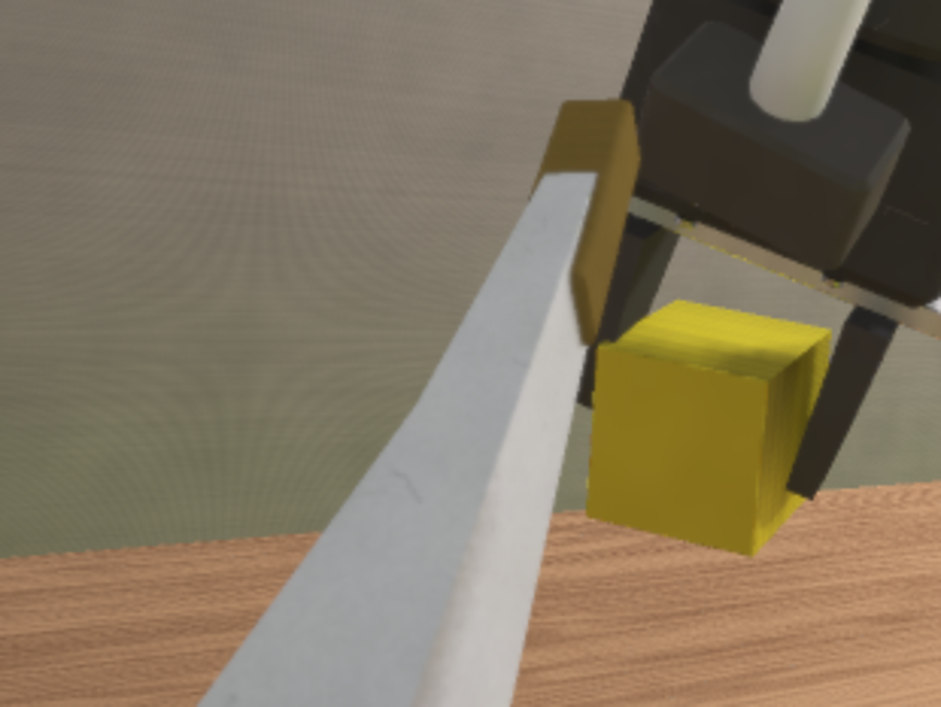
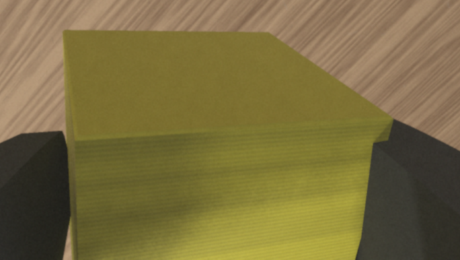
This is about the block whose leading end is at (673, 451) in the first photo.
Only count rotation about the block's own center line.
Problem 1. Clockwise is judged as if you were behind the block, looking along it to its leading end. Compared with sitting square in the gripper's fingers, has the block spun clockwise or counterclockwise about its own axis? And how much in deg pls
Clockwise, 15°
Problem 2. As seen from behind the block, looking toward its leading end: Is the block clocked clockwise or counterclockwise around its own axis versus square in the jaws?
Clockwise
